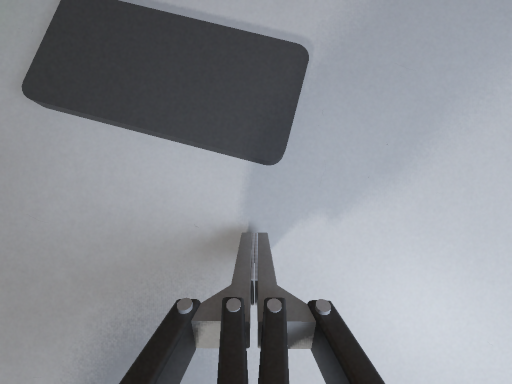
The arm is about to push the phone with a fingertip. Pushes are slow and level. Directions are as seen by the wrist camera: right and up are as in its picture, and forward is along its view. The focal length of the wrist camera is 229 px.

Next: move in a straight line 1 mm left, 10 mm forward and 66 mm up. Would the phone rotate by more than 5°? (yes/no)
yes
